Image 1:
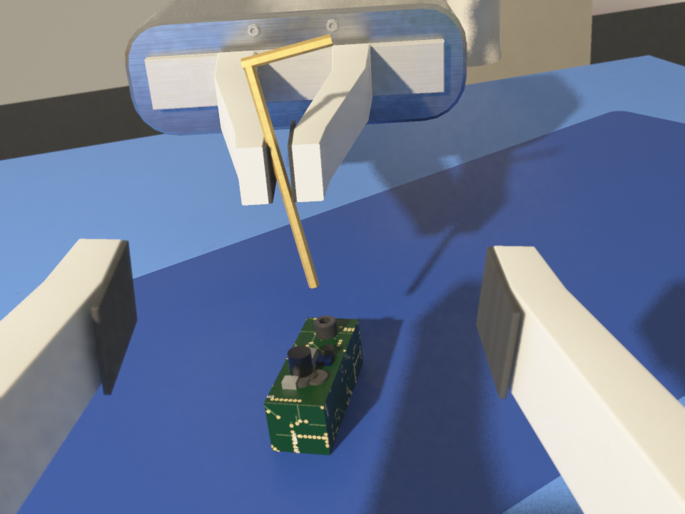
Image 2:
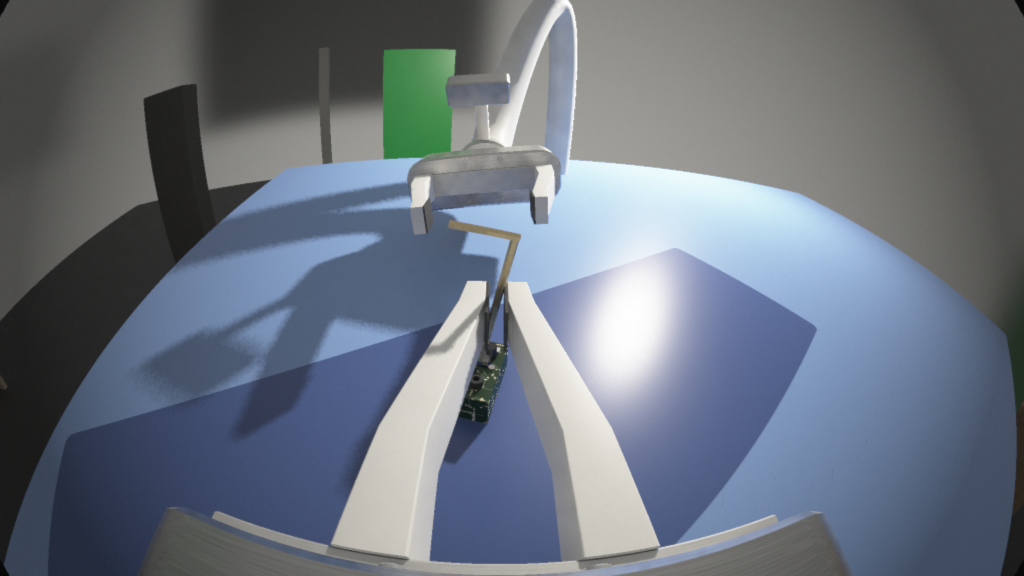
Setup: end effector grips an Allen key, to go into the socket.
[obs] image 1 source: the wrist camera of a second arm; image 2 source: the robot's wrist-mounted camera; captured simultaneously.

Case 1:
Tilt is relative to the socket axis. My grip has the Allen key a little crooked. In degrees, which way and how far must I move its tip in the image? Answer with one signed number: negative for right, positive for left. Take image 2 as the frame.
-9°
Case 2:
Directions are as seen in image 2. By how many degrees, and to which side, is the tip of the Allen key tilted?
9° to the left
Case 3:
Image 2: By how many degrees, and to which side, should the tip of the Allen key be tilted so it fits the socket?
9° to the right
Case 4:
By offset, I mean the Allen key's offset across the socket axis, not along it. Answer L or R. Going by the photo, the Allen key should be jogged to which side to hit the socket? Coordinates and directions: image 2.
L
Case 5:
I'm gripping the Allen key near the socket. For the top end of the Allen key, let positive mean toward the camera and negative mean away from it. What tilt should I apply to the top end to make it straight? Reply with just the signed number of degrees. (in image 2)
-8
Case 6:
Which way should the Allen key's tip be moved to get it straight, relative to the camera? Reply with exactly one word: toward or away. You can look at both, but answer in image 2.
toward
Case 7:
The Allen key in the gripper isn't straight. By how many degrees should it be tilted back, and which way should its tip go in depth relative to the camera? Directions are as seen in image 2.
8°, tip toward the camera
